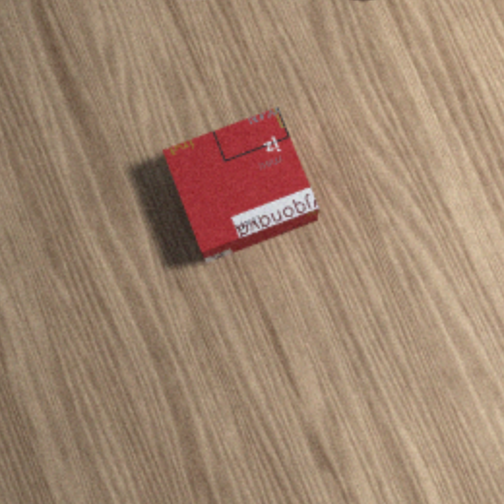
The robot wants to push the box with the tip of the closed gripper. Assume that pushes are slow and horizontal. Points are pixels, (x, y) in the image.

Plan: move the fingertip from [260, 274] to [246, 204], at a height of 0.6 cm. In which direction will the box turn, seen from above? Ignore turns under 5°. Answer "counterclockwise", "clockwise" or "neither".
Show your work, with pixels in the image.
In the image, it goes mostly up.
The center of mass is at [241, 186].
The push's line passes through the center of mass.
Pushing up, through the center of mass, slides it with almost no turn.
Answer: neither
